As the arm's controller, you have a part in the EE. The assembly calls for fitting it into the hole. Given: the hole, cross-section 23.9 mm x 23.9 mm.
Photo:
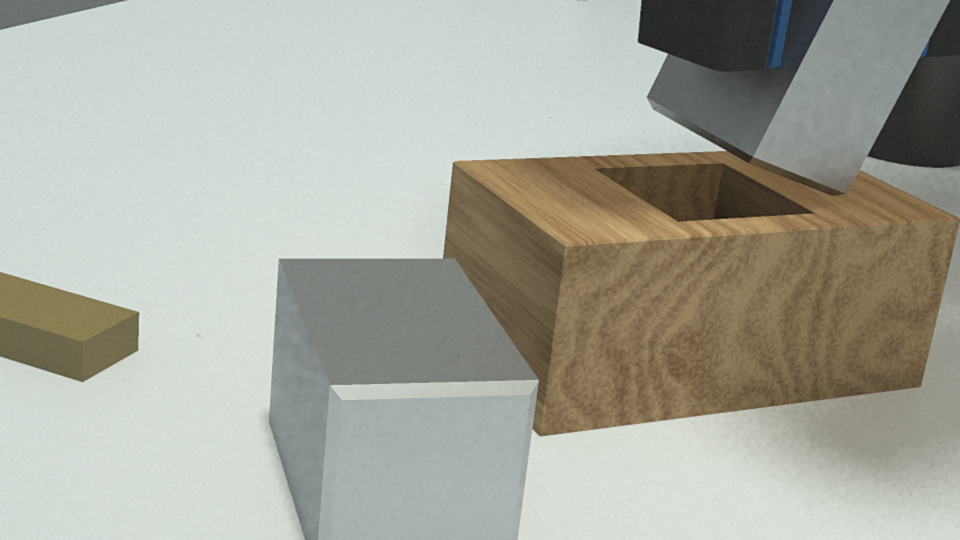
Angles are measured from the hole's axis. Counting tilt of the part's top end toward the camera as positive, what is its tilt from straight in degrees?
-11°

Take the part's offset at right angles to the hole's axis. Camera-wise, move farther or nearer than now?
Nearer

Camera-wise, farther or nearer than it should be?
Farther

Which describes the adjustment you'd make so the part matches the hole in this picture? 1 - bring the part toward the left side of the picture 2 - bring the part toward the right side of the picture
1

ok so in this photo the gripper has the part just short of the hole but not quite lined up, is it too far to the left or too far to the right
too far to the right

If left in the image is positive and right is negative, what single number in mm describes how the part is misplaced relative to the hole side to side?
-5.0 mm

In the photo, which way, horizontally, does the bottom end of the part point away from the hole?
Left
